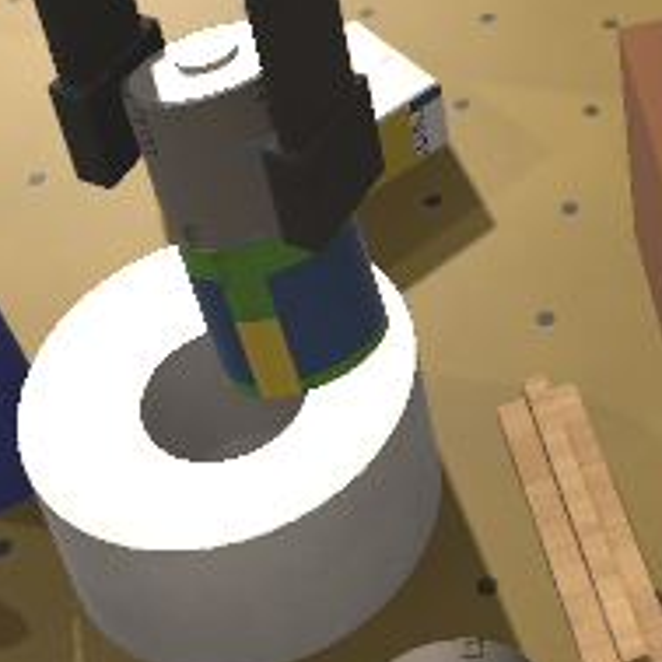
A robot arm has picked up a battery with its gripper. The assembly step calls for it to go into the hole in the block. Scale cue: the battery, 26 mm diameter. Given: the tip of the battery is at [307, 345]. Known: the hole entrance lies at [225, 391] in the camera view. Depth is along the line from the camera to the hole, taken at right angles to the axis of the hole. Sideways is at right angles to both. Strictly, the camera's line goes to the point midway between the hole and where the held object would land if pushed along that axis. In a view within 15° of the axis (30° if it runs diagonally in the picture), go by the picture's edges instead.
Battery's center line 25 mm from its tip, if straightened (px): [278, 234]
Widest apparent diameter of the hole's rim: 177 px
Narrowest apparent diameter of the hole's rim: 129 px
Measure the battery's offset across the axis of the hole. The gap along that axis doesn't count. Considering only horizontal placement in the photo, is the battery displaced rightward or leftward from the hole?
It's displaced rightward.
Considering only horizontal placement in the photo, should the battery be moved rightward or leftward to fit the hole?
It should be moved leftward.
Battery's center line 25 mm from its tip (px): [259, 207]
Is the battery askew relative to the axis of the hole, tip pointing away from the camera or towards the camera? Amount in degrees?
18° towards
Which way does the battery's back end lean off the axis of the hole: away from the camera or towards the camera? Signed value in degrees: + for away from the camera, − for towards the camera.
18
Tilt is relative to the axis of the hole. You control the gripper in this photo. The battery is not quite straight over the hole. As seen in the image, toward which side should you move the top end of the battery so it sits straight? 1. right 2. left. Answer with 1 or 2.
1
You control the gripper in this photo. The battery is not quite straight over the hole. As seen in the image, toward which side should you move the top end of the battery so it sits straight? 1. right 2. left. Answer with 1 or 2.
1
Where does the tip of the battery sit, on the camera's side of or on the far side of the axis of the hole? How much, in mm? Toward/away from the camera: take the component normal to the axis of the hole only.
18.6 mm to the camera's side
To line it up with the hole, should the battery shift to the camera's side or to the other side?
the other side
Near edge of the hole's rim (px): [242, 456]
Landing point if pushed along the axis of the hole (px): [333, 448]
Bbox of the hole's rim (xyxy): [139, 325, 310, 462]
